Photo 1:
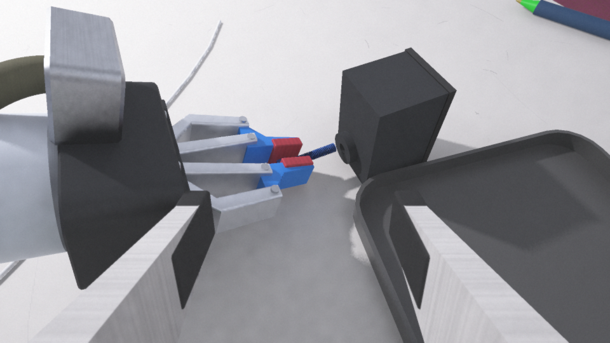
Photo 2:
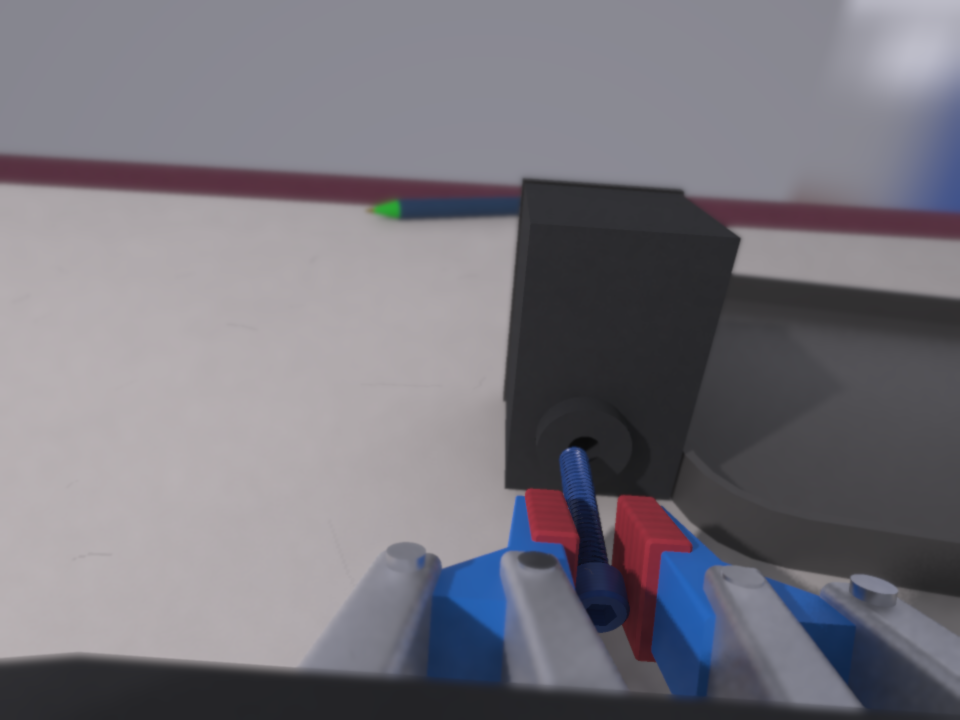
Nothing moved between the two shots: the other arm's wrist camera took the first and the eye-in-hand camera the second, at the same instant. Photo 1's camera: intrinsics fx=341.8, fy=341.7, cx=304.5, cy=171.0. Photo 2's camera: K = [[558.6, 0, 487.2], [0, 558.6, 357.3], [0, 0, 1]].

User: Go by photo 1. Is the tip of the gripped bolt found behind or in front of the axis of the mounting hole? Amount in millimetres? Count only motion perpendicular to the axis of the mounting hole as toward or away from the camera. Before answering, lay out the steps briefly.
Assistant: Photo 1: leading end at (334, 147), mounting hole at (342, 148)
Photo 2: leading end at (573, 458), mounting hole at (584, 449)
Let g be the gap along the axis, d the offset away from photo 1's camera, and s the offset downward in photo 1
s ≈ -2.6 mm
In photo 1 it looks 4.1 mm out along the axis: 0.94 g + 0.33 d = 4.1
In photo 2 it looks -2.5 mm across the axis (right is positive): -0.8 d + 0.6 s = -2.5
Solving: g = 3.9 mm, d = 1.2 mm
Final answer: behind, 1.2 mm
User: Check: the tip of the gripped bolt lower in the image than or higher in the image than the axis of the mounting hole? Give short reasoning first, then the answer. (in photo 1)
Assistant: Leading end at (334, 147), mounting hole at (342, 148)
Gap along the axis ≈ 4.0 mm
Pushed straight in, it lands at (340, 145)
Its miss has a component of 4.2 px toward the top of the picture
Scale that way ≈ 1.61 px/mm
Offset = 4.2 / 1.61 = 2.6 mm
Final answer: higher
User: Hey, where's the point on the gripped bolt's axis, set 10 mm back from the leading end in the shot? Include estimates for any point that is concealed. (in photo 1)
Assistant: (319, 152)
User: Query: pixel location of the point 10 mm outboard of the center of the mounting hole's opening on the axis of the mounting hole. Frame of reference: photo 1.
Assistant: (327, 154)
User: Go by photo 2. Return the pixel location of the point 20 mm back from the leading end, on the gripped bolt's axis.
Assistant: (585, 530)
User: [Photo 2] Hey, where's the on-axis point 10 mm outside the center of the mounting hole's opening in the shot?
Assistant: (590, 480)
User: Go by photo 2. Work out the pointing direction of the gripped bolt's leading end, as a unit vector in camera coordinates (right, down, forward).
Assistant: [0.03, -0.47, 0.88]
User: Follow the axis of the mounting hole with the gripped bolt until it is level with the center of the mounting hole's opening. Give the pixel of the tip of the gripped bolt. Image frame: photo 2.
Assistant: (571, 446)
